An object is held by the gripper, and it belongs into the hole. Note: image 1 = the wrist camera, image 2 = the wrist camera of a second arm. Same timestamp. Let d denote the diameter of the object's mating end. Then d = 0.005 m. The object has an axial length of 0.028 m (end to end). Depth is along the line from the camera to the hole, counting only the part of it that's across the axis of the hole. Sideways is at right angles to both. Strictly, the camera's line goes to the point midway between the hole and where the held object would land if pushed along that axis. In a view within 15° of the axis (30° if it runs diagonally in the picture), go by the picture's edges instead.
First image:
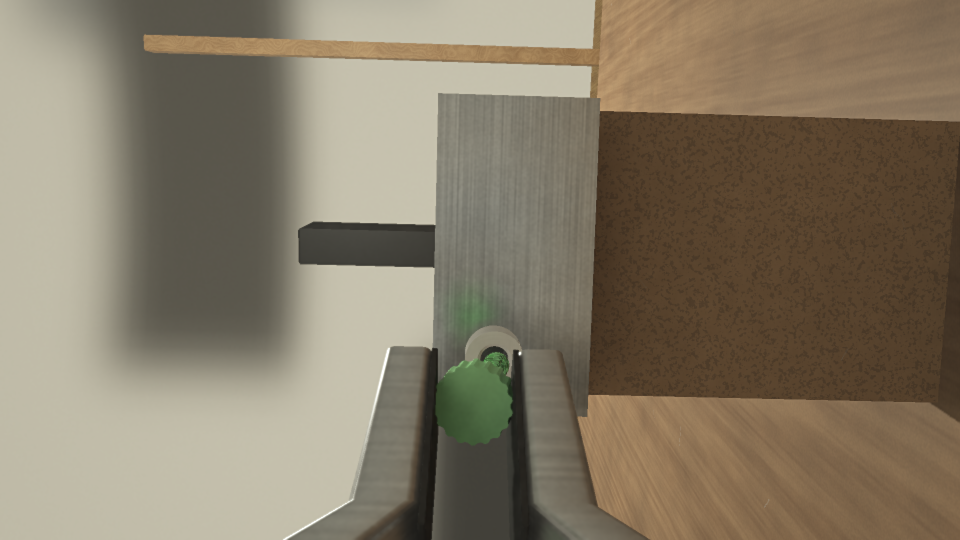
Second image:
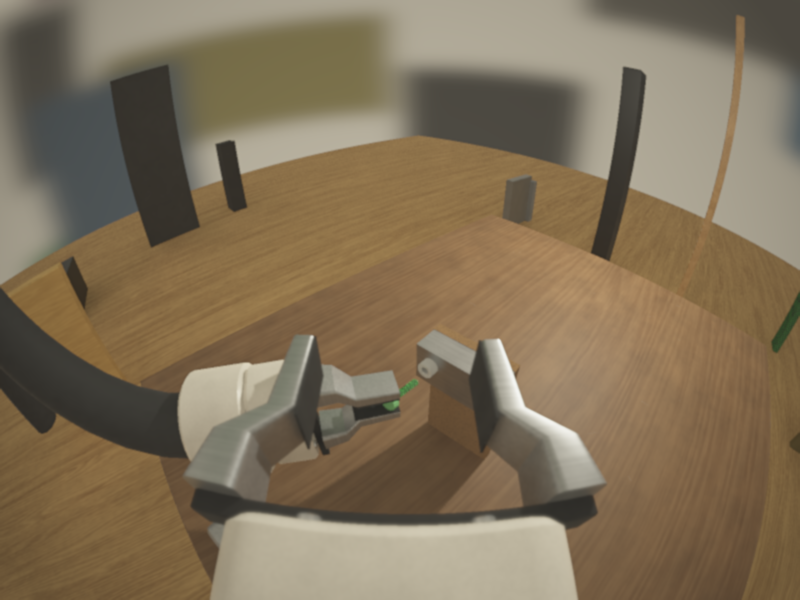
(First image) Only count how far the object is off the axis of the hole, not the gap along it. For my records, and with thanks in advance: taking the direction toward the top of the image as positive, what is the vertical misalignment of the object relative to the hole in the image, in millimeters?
+1.8 mm
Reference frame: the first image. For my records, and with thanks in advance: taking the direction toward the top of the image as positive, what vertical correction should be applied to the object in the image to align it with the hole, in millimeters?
-1.8 mm
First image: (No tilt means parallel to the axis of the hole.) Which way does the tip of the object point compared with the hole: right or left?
Right
